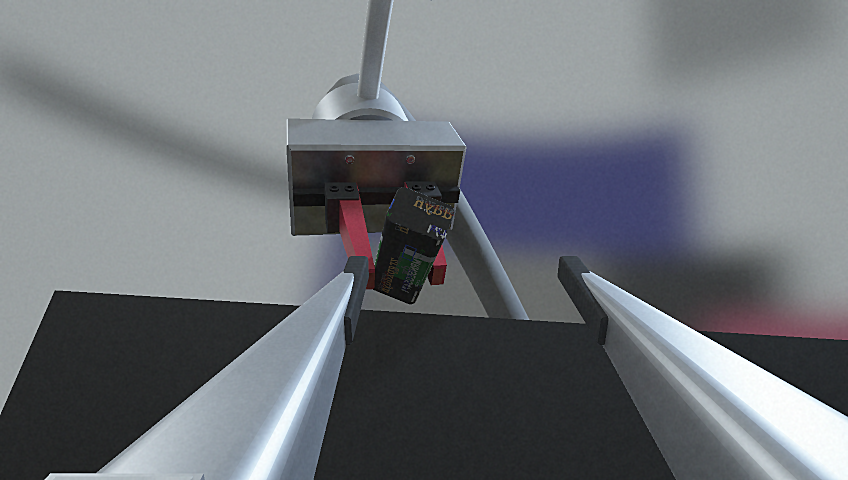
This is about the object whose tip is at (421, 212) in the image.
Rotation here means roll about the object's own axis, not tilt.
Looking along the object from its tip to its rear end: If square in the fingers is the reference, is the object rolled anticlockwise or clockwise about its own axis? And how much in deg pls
clockwise, 28°
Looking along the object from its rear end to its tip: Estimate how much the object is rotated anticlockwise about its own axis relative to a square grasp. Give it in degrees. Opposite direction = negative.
28
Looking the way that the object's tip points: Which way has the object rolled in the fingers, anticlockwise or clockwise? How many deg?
anticlockwise, 28°
